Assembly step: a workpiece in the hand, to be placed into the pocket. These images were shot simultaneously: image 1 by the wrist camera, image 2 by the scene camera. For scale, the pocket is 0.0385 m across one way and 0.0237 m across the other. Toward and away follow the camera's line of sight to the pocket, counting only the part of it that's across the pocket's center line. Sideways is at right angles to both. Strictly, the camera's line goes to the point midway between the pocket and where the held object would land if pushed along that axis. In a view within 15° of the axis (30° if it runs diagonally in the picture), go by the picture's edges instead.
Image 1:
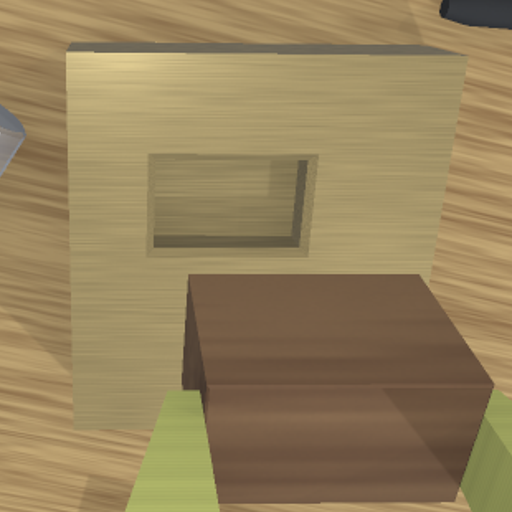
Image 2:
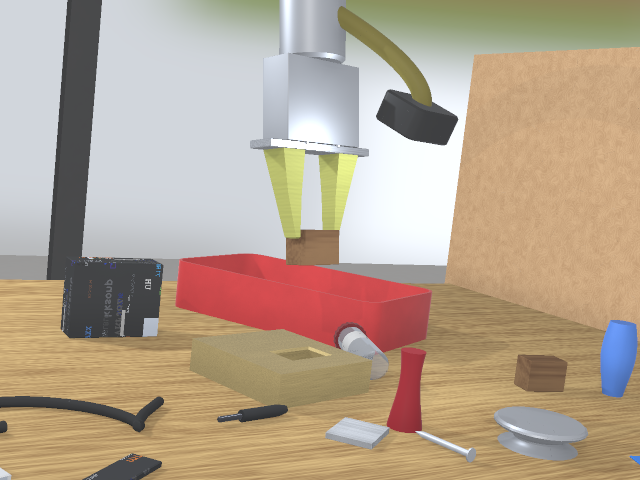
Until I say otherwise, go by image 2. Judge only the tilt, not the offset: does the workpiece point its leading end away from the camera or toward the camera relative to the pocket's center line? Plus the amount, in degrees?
Toward, 6°
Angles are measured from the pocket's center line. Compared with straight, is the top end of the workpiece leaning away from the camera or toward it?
Away
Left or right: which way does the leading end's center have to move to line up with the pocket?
Left
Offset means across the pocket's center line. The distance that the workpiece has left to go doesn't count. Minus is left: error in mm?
1 mm
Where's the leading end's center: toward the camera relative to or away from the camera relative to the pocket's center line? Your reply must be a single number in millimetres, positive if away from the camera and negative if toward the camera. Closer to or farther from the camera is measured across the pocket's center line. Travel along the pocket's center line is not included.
-1
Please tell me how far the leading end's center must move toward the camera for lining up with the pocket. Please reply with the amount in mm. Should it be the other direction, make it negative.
-1
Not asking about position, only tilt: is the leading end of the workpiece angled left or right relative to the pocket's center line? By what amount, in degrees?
Right, 6°
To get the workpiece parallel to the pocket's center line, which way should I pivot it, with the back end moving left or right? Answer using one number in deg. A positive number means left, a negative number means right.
-6
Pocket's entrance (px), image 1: (230, 207)
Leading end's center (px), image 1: (295, 328)
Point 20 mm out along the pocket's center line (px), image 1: (243, 234)
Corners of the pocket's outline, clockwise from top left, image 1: (156, 161), (310, 162), (301, 250), (153, 250)
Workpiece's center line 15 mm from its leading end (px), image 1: (317, 389)
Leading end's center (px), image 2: (312, 264)
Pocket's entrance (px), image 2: (300, 353)
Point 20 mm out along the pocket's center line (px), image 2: (303, 328)
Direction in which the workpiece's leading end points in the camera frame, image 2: [0.00, 1.00, 0.00]
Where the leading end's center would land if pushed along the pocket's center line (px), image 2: (302, 353)
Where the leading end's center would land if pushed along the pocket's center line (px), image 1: (230, 200)
